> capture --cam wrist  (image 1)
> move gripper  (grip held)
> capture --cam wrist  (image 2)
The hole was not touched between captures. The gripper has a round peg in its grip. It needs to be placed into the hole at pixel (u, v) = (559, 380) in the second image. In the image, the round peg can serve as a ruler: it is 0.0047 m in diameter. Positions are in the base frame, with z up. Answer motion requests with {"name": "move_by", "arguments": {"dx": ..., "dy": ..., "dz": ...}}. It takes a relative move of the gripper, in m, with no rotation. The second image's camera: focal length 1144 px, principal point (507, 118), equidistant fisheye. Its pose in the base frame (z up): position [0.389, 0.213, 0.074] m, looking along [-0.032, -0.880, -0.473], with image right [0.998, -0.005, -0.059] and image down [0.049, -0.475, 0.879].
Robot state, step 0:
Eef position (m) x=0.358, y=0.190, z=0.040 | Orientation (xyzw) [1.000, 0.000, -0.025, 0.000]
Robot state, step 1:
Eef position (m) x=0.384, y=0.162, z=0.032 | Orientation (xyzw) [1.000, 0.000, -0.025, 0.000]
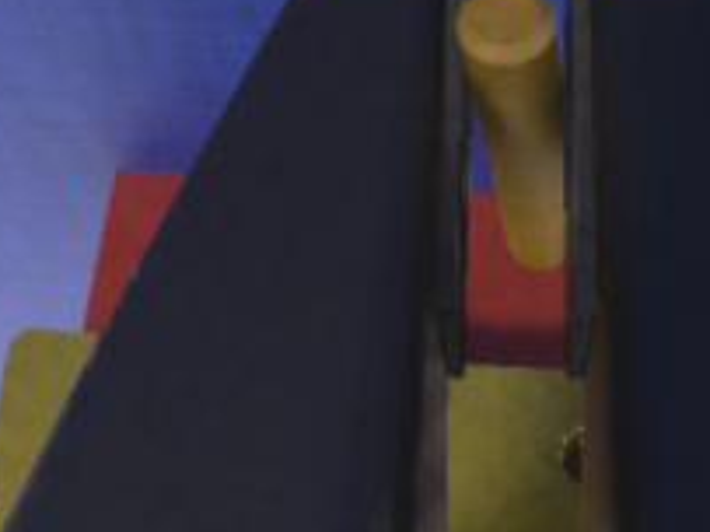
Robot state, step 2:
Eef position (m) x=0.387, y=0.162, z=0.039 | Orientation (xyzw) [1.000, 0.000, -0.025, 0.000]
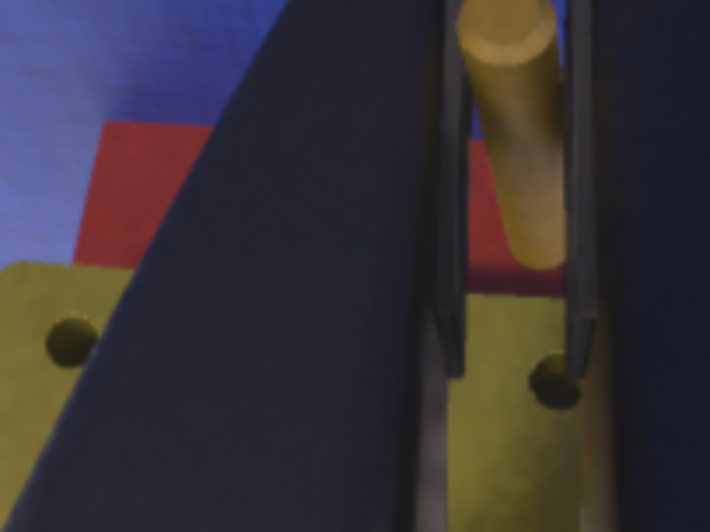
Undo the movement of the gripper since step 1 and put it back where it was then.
{"name": "move_by", "arguments": {"dx": -0.003, "dy": 0.000, "dz": -0.007}}

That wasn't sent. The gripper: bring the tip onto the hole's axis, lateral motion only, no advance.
{"name": "move_by", "arguments": {"dx": 0.003, "dy": 0.000, "dz": 0.000}}
